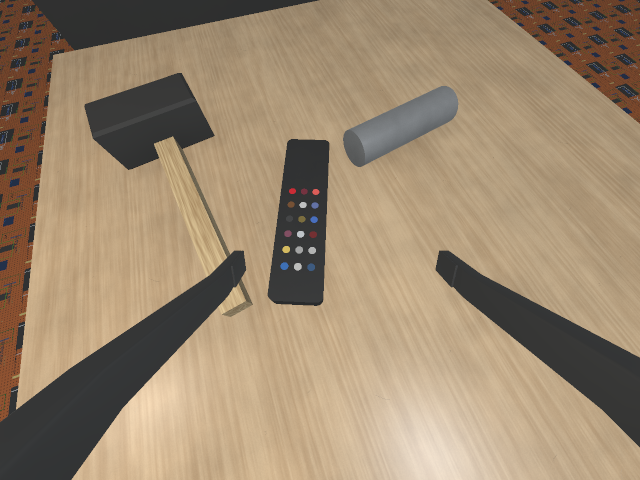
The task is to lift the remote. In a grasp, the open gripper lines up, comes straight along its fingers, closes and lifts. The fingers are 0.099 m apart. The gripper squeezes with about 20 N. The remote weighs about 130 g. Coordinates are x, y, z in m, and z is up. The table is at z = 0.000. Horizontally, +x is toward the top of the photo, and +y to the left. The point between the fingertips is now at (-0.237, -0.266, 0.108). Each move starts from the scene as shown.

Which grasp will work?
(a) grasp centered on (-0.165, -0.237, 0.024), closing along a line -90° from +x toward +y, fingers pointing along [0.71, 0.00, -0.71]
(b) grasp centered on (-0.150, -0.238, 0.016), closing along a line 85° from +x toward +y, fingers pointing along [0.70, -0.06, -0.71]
(b)

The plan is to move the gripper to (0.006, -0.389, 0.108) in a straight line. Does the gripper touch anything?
No

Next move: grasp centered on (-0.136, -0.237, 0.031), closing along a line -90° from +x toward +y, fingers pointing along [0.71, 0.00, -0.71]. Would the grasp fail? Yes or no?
Yes
